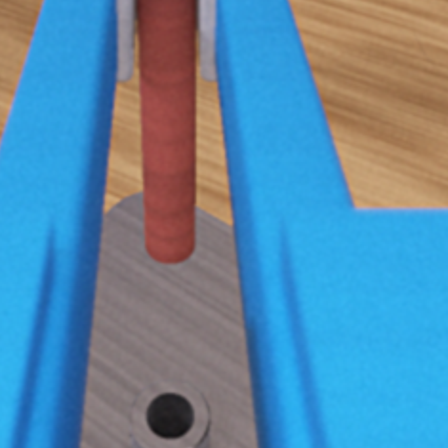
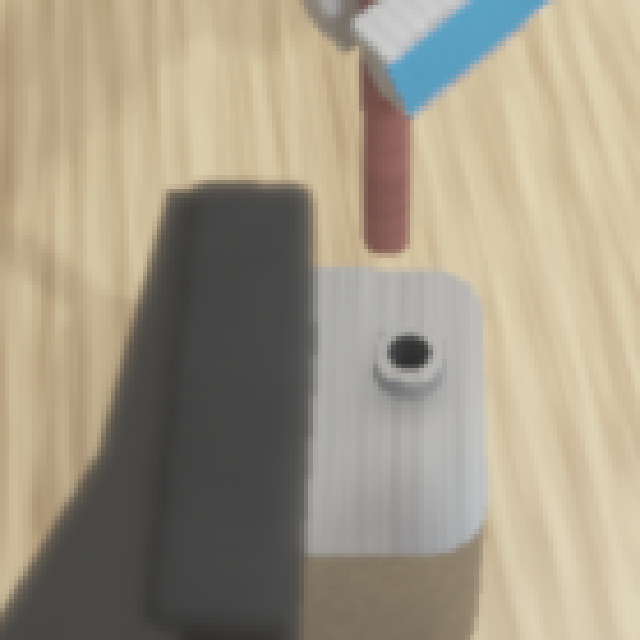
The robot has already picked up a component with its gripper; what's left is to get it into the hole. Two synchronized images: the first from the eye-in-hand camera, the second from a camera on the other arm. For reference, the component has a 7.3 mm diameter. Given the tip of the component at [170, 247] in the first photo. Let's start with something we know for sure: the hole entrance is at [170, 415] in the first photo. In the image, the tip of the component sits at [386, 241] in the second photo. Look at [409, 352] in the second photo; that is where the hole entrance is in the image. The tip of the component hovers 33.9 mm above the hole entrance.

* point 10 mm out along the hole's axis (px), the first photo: [169, 376]
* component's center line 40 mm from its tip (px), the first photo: [167, 32]
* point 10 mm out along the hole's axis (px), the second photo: [409, 318]
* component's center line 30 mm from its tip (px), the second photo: [386, 108]
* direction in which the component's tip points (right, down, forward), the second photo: [0.01, 0.71, 0.70]
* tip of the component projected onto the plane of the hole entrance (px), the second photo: [388, 364]
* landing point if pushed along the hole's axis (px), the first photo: [171, 390]
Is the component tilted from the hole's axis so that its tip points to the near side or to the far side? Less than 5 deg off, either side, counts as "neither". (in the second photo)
neither
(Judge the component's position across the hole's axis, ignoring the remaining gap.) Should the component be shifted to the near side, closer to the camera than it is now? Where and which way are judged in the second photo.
No
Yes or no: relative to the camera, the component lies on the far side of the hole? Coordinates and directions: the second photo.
No
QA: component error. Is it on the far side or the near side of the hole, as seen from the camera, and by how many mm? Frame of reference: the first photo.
Far side, 4.2 mm
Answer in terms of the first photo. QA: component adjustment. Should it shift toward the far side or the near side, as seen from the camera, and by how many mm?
Near side, 4.2 mm
